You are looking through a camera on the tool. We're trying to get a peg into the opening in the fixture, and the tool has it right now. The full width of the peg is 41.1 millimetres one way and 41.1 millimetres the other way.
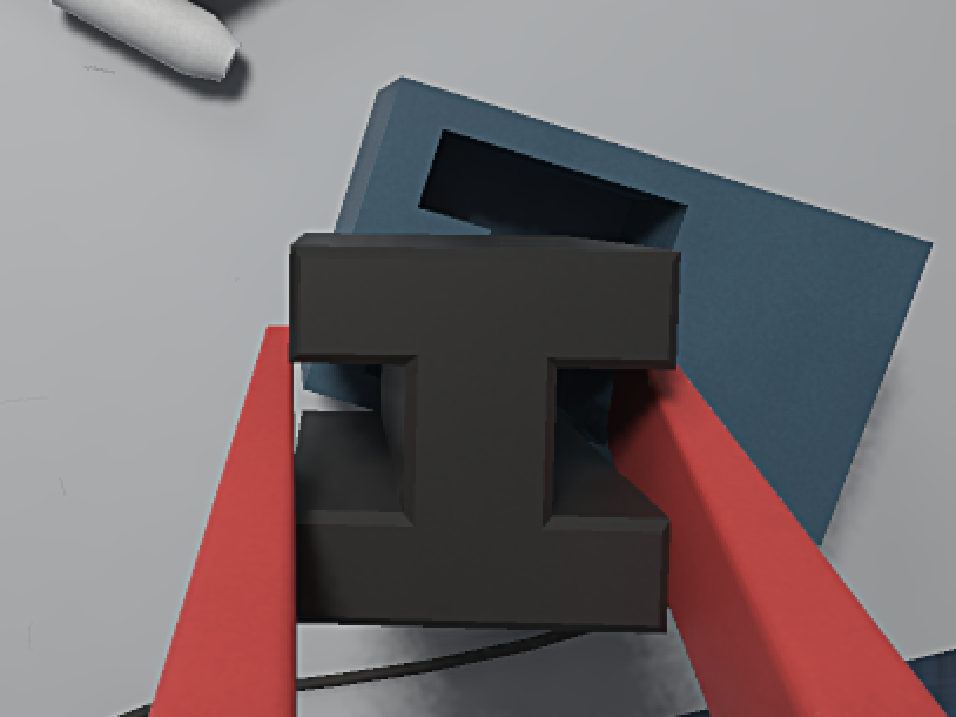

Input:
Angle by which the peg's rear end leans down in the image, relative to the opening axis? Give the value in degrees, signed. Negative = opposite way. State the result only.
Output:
-2
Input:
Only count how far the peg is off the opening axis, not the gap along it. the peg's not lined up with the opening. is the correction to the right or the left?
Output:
to the right
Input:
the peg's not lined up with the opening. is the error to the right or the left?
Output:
to the left
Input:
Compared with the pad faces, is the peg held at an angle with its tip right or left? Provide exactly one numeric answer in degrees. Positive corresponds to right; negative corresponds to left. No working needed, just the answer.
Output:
3
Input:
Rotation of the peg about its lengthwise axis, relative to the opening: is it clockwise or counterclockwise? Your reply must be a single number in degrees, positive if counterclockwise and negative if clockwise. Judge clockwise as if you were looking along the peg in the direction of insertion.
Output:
16
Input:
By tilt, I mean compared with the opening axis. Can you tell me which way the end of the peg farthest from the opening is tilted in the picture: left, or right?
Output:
Left
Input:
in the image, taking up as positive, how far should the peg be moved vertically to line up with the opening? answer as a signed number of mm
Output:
+11.2 mm
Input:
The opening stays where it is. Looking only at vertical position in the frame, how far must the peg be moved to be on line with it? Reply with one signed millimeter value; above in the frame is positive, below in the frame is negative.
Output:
+11.2 mm
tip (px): x=430, y=362
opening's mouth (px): x=524, y=290
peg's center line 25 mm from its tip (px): x=444, y=383
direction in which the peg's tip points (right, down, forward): [0.05, -0.08, 1.00]
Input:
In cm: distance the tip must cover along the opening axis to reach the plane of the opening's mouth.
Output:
Can't tell exactly from nearly end-on: probably 0.00 to 2.00 cm. A side view would help.
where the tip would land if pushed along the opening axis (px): x=427, y=357
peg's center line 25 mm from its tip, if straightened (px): x=451, y=391
